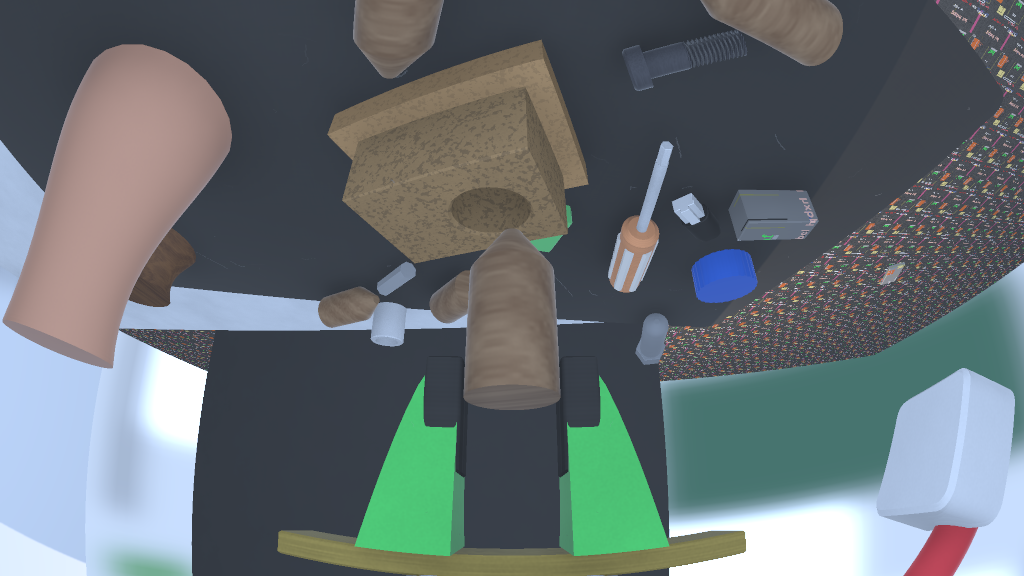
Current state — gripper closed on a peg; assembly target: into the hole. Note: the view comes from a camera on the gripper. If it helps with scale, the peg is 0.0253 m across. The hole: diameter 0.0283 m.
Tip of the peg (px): (511,234)
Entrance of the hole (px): (490,213)
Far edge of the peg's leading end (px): (511,240)
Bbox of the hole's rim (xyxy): [451, 189, 530, 235]
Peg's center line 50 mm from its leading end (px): (511,387)
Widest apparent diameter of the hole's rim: 79 px
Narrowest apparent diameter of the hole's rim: 46 px
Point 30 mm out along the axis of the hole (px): (488,291)
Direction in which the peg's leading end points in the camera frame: [0.00, -0.86, 0.50]
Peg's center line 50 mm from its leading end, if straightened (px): (512,391)
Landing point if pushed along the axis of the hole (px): (511,199)

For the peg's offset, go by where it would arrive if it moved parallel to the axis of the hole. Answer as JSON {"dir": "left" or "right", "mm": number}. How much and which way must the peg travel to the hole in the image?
{"dir": "left", "mm": 7.2}

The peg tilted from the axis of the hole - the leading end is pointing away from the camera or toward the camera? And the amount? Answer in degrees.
Away, 5°

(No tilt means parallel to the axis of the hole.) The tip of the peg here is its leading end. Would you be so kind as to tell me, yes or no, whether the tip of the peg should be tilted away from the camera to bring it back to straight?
No

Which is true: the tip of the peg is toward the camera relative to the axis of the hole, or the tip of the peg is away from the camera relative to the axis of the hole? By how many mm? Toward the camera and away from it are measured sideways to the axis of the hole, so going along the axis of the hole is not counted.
Toward, 8.7 mm

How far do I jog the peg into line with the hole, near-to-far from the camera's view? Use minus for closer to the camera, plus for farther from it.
+8.7 mm
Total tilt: 5°
